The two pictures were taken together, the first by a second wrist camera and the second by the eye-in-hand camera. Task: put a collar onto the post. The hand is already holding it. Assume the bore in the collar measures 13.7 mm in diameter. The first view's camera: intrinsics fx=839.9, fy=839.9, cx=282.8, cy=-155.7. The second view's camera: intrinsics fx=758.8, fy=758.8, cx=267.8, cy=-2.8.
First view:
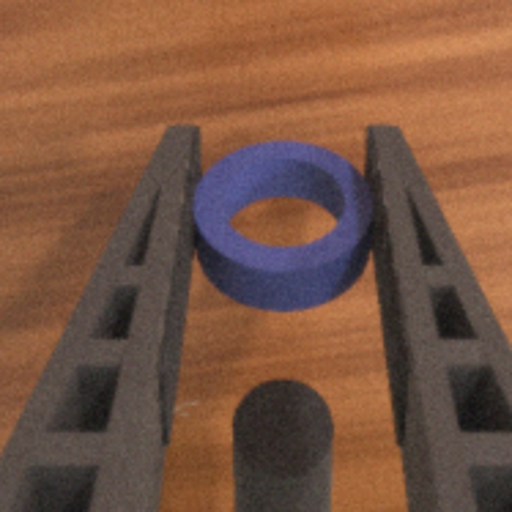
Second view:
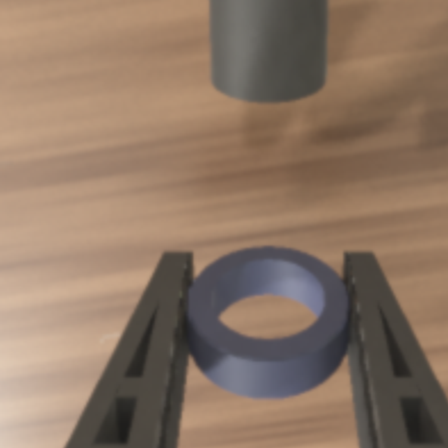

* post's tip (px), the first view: (282, 425)
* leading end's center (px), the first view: (283, 239)
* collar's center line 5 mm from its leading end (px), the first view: (283, 204)
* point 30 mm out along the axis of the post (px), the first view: (282, 234)
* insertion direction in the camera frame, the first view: [0.00, 0.95, 0.32]
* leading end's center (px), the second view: (268, 296)
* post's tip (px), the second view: (268, 76)
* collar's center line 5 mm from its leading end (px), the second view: (268, 329)
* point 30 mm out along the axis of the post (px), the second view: (268, 299)
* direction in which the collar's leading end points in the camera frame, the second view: [0.00, -0.94, -0.33]
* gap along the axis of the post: 29.4 mm
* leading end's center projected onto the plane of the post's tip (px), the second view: (268, 77)
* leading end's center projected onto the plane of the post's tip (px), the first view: (283, 426)

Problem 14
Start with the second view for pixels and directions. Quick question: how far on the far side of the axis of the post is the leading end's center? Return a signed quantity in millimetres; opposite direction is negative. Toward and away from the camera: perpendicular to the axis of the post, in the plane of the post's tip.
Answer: -0.1

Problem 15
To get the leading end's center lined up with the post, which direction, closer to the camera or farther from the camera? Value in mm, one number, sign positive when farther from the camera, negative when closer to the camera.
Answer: 0.1
